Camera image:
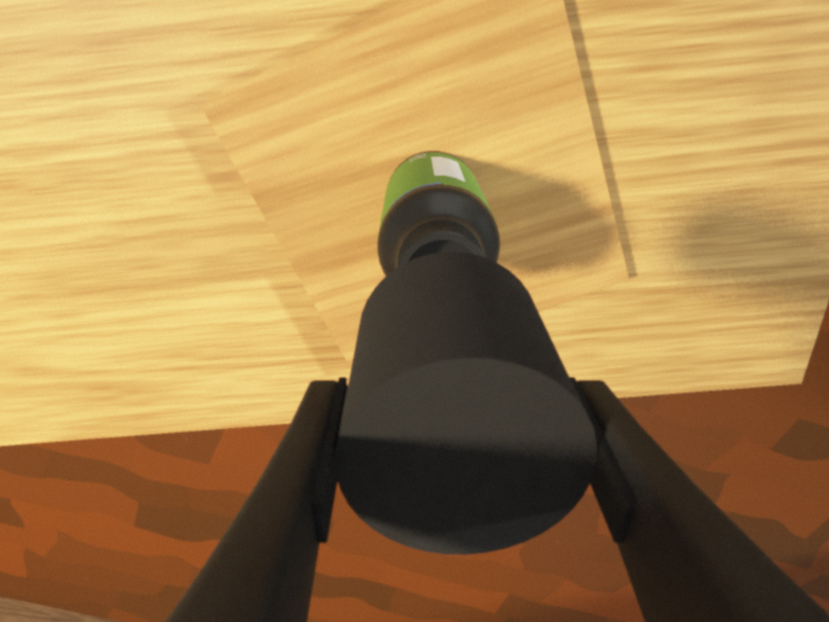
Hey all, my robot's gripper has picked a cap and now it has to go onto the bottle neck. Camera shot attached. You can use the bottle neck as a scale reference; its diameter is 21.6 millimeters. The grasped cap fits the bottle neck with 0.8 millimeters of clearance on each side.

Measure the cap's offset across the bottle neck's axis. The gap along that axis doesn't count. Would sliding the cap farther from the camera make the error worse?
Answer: No
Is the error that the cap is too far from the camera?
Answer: No
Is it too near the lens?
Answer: Yes
